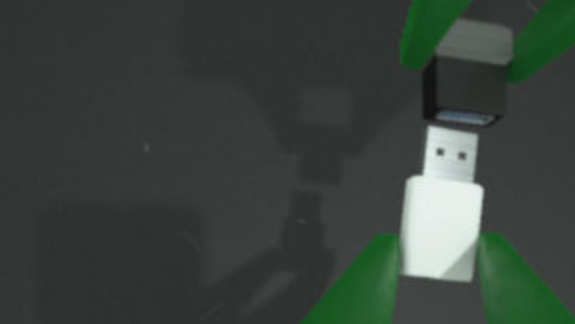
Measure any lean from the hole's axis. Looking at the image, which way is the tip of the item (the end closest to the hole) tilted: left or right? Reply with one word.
right

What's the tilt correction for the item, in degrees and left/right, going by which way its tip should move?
6.6° left

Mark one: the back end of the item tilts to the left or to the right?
left

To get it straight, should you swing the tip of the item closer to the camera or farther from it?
farther

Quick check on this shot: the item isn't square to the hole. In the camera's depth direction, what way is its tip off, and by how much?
Toward the camera, 4.2°

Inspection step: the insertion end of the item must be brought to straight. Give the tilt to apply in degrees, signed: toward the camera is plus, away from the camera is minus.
-4.2°

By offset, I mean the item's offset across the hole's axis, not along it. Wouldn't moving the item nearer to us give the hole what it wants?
No

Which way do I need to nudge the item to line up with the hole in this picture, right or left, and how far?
Right, 3.3 mm
